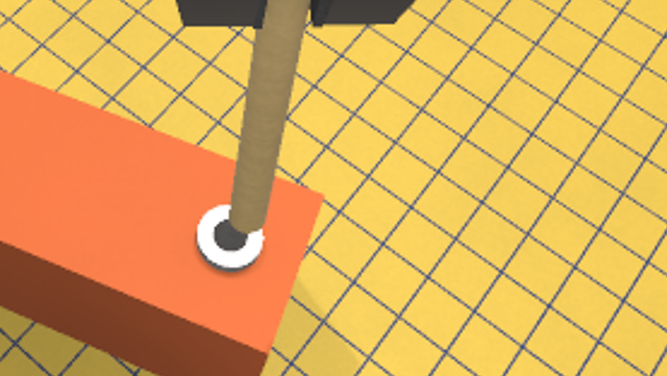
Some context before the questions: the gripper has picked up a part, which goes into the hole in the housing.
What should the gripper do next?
Tilt the part's upper end 2.1° right and 4.1° toward the camera, pivoting on its tip. Move the part 1.5 mm left and 5.2 mm away from the camera. Then push it straight in.
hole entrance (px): (230, 235)
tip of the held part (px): (247, 216)
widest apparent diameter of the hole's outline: 35 px
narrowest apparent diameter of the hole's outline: 32 px
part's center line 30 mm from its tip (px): (273, 68)
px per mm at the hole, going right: 7.5
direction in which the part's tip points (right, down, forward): [0.01, 0.63, 0.78]
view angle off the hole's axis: 23.1°
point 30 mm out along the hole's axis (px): (254, 132)
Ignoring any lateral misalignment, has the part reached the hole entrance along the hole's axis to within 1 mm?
no
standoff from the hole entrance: 19.1 mm
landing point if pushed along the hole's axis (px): (232, 274)
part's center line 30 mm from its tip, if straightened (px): (280, 89)
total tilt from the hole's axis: 4.6°
